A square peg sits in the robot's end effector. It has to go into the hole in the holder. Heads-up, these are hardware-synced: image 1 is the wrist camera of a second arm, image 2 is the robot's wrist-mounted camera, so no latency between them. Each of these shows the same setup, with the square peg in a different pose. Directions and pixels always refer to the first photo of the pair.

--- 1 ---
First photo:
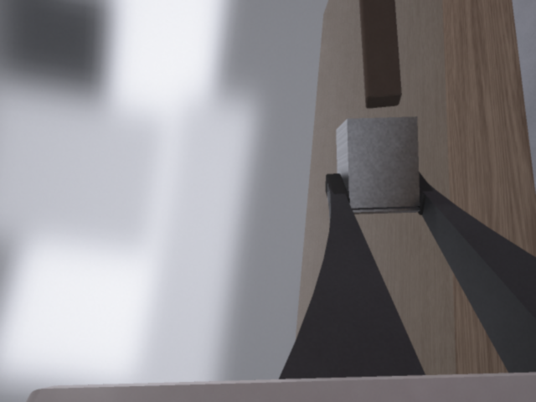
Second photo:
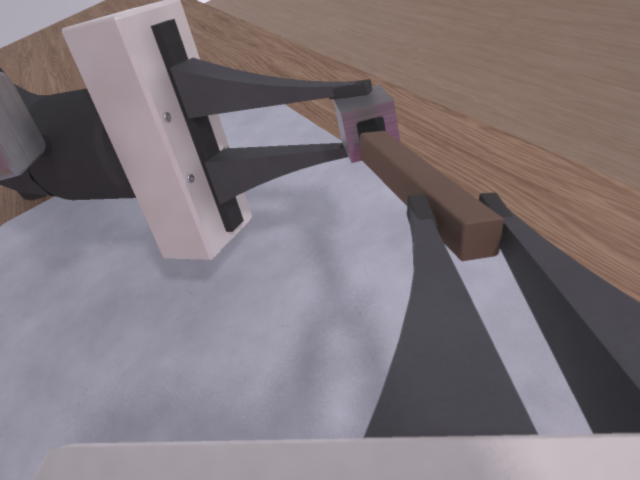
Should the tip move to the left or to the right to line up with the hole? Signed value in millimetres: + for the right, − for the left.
-3.4
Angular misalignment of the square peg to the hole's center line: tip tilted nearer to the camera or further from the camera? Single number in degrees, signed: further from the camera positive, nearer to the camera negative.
-7.6
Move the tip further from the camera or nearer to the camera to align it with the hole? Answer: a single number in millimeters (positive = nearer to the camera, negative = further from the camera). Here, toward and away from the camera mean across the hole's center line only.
-0.6
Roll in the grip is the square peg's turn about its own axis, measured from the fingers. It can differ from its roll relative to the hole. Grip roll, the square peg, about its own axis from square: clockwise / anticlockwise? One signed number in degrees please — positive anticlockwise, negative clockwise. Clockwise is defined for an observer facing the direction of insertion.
+0.3
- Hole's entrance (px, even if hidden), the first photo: [373, 123]
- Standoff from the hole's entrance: 7.1 mm

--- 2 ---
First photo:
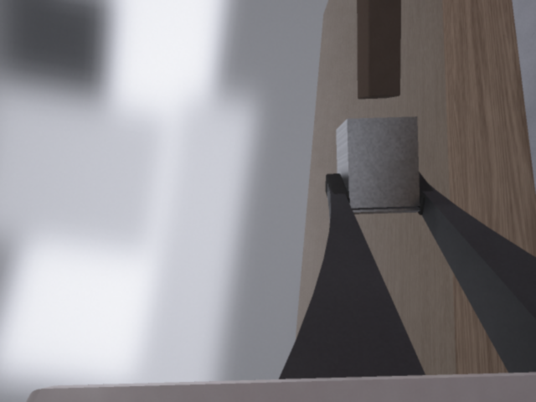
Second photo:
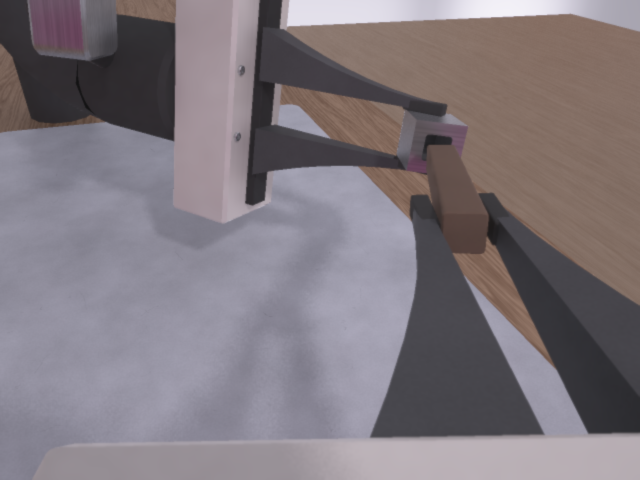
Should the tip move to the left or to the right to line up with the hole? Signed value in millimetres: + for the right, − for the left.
-1.9
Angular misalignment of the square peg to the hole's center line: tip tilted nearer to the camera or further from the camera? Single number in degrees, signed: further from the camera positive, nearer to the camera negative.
+9.3
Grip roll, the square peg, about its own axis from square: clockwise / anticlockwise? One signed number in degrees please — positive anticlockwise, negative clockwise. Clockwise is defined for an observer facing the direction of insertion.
-0.1
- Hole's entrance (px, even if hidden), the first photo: [373, 123]
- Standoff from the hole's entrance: 9.1 mm

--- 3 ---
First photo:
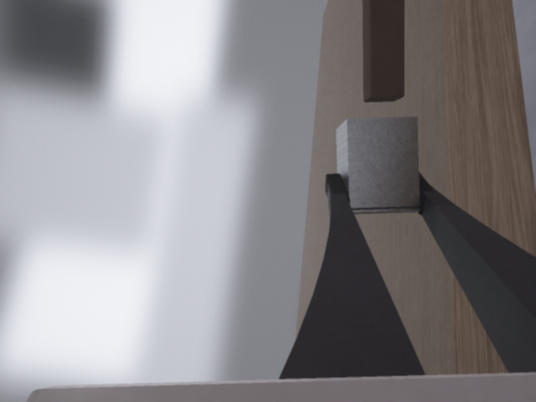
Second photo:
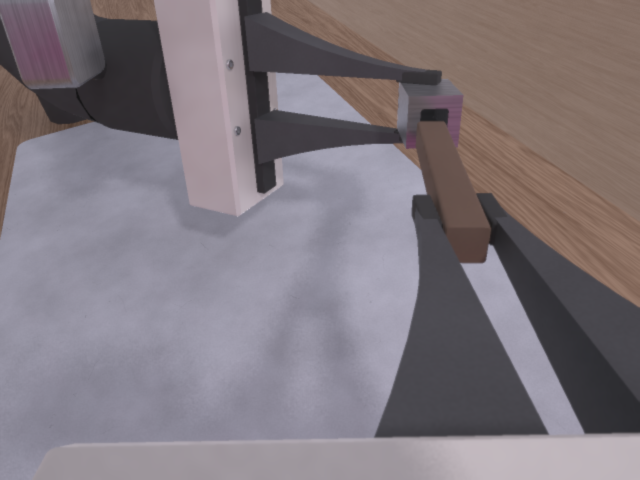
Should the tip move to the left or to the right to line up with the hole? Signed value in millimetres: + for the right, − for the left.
-3.5
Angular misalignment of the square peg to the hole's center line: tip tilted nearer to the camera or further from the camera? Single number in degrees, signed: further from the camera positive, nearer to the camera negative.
+4.4
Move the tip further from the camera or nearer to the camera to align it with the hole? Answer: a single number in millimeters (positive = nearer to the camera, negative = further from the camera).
-1.9
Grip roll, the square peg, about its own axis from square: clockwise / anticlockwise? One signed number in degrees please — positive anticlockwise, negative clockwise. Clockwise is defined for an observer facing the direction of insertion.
0.0
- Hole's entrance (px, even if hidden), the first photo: [373, 123]
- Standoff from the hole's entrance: 7.7 mm

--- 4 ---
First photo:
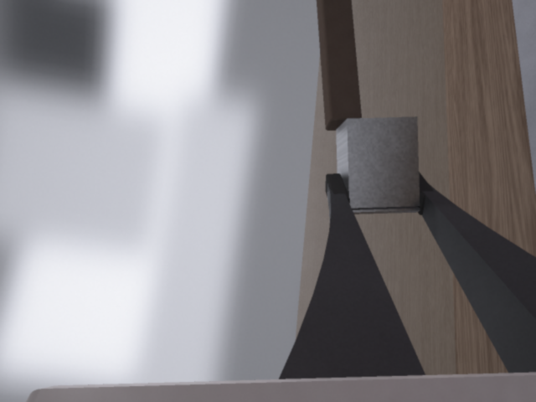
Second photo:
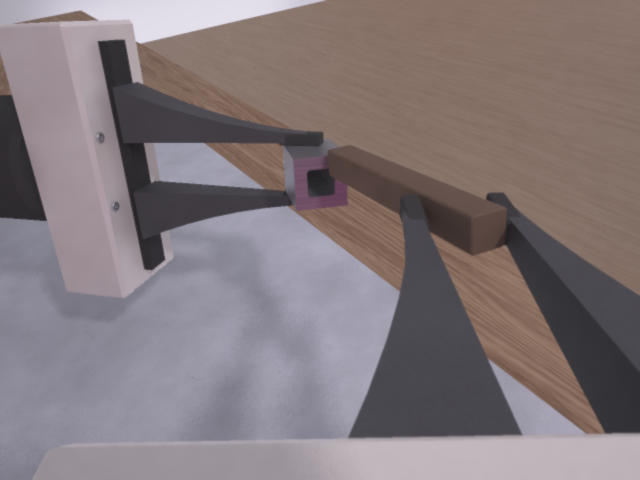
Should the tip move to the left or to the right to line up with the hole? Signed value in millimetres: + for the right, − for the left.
+10.7
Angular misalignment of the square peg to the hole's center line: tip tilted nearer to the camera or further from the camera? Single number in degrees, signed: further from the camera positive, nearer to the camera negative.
-10.8
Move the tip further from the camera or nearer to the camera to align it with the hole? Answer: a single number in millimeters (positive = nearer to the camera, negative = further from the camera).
+6.3
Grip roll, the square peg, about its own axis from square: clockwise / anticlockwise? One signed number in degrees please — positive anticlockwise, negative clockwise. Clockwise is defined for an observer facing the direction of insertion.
+4.0
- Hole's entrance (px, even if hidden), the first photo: [373, 123]
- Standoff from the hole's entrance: 1.2 mm

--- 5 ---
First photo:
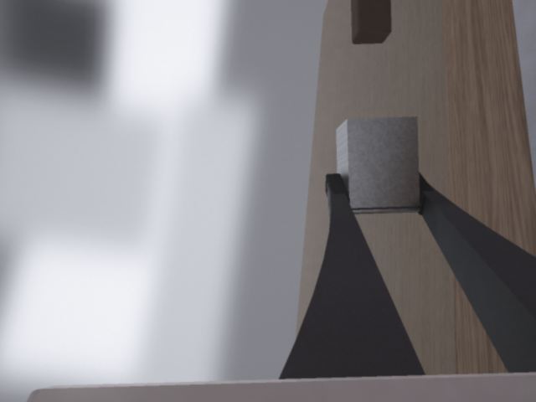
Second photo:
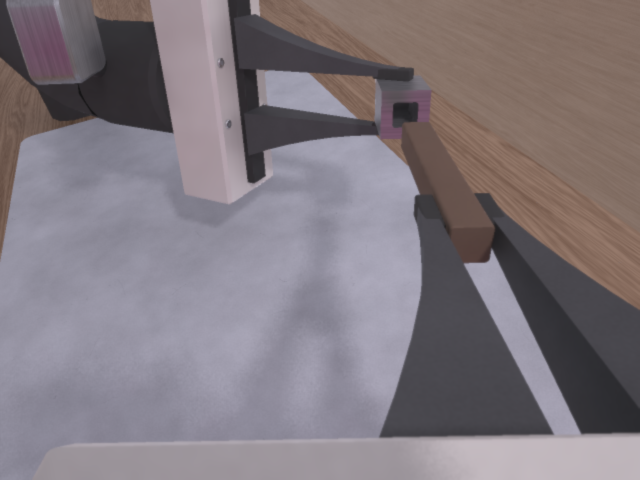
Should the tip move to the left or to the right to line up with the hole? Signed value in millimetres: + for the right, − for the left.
0.0
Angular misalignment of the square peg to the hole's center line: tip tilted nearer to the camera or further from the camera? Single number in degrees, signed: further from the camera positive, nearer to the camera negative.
0.0
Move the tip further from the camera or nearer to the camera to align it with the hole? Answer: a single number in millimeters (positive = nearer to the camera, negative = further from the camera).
0.0
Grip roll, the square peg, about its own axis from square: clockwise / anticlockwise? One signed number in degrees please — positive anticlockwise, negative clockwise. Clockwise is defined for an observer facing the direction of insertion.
0.0
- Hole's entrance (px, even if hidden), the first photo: [373, 123]
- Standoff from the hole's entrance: 29.8 mm
